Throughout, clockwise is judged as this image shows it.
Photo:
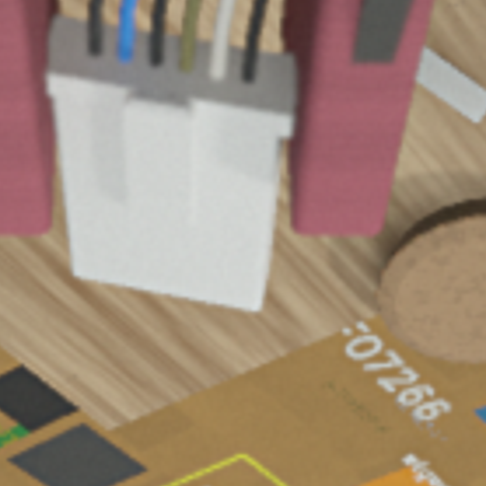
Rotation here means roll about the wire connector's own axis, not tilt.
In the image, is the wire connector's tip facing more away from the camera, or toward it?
away
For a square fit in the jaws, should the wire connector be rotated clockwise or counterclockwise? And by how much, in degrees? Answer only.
counterclockwise, 12.8°
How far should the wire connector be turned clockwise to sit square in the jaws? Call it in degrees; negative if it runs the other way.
-12.8
